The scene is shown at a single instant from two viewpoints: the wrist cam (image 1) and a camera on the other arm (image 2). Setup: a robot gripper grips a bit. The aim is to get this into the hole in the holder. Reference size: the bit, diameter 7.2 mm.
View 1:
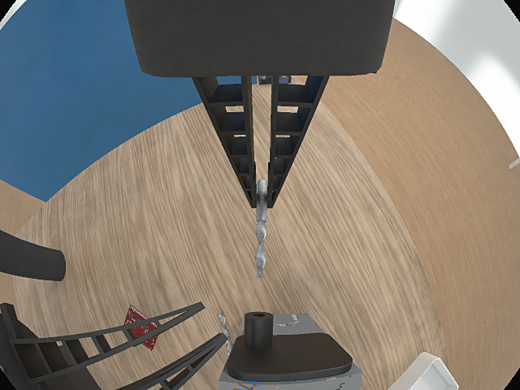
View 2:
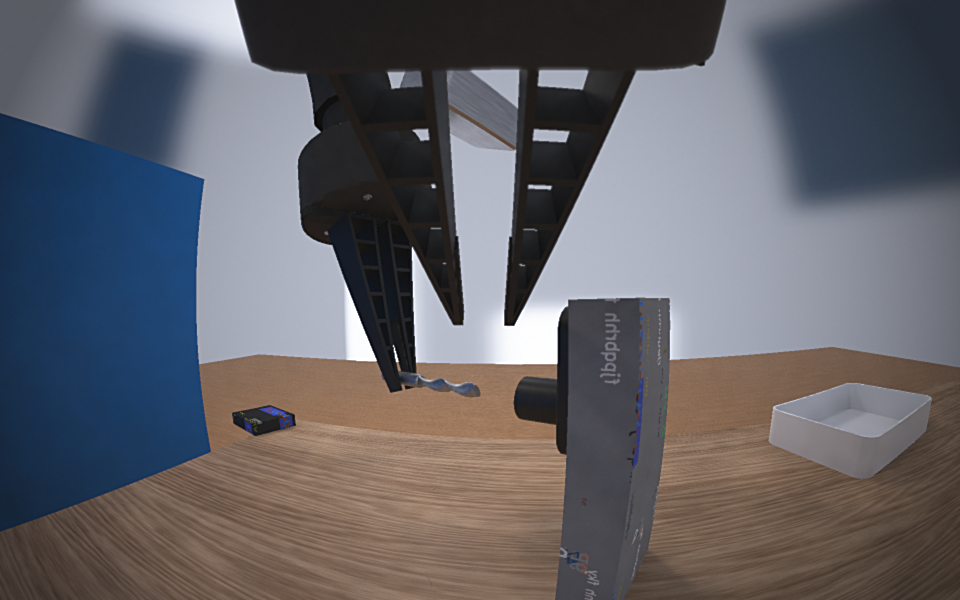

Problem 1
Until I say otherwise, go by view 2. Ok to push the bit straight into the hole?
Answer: Yes. It's lined up and straight, so push it straight in.
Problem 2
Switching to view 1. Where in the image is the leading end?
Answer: [260, 277]
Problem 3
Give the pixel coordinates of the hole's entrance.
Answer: [258, 315]
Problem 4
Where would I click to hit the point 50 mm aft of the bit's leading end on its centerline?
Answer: [261, 203]
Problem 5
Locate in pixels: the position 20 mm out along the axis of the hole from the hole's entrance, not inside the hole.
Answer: [259, 286]
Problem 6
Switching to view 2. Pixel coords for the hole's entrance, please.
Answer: [525, 397]
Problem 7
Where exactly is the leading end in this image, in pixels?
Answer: [477, 390]
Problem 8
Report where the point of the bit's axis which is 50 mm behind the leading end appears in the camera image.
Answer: [404, 378]
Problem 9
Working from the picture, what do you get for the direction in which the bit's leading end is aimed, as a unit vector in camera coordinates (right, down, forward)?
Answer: [0.80, -0.02, -0.60]
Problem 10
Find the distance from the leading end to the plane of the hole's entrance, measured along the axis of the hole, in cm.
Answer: 2.56 cm
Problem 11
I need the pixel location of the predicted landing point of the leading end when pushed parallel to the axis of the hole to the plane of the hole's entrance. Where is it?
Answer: [525, 397]
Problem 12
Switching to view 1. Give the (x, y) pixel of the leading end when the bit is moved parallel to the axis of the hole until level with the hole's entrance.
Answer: [259, 315]
